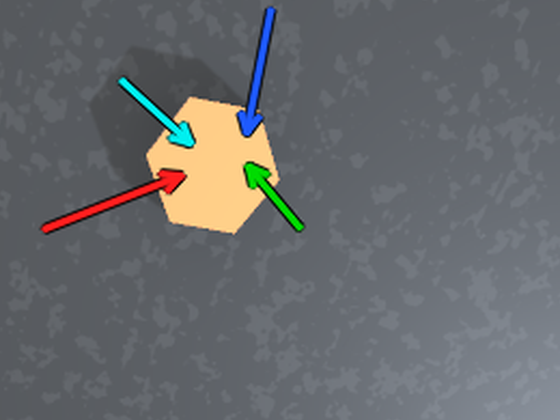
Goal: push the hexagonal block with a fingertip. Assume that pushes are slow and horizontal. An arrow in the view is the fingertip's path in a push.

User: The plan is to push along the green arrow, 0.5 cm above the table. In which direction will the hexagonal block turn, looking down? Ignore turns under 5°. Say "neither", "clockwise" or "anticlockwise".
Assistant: anticlockwise
